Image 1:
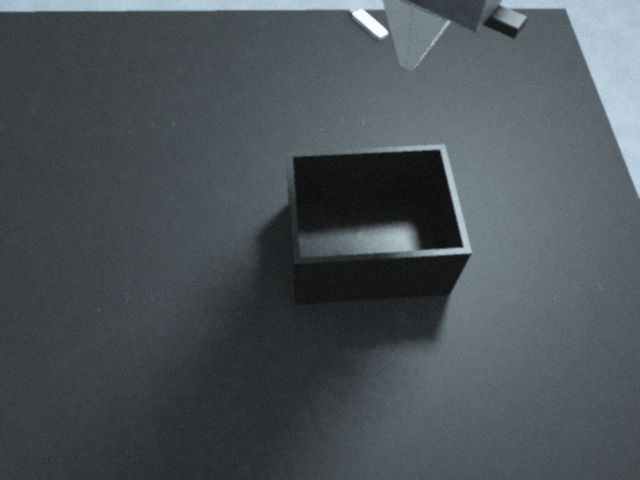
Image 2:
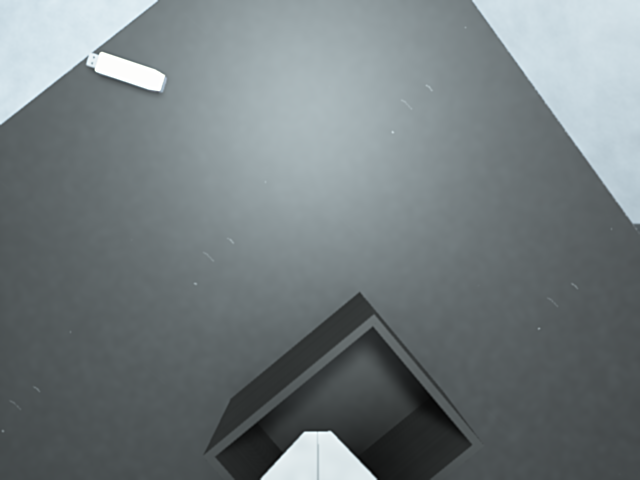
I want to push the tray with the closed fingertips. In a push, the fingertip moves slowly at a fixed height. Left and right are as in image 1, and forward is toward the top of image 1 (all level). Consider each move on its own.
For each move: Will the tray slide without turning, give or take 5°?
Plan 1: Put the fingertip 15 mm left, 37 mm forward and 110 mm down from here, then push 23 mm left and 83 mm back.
No
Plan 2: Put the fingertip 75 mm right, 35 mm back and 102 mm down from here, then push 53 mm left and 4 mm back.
Yes
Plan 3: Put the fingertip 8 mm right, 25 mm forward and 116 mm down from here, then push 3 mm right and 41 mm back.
No
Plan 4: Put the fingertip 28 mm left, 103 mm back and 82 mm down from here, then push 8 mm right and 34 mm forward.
Yes
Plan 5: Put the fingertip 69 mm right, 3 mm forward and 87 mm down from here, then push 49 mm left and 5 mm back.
No
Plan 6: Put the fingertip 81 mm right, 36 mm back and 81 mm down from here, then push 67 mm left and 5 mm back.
Yes
